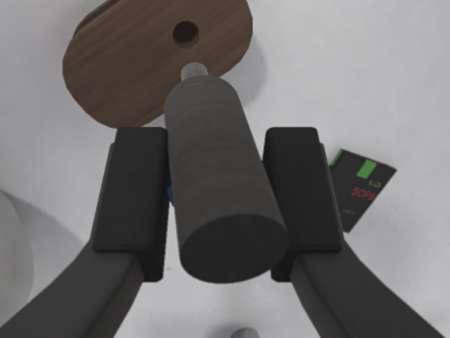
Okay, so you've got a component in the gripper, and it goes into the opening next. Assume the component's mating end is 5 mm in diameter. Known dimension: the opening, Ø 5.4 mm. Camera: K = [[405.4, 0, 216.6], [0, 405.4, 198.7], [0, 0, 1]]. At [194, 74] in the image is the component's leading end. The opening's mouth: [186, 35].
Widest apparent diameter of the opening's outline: 27 px
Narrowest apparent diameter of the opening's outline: 26 px
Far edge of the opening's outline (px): [190, 48]
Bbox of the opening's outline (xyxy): [173, 21, 199, 48]
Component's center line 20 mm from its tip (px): [209, 139]
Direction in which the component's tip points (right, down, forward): [-0.15, -0.70, 0.70]
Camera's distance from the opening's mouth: 9.0 cm
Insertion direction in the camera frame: [-0.15, -0.59, 0.79]
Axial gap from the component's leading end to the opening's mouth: 13.5 mm
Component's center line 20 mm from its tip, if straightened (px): [209, 123]
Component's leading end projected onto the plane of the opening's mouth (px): [187, 51]

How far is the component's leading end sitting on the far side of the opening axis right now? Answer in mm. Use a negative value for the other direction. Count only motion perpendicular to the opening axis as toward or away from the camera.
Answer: 3.2

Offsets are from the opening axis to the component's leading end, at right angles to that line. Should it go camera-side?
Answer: Yes.

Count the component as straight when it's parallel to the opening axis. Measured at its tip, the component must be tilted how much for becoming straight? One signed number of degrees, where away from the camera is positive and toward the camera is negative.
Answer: +8°
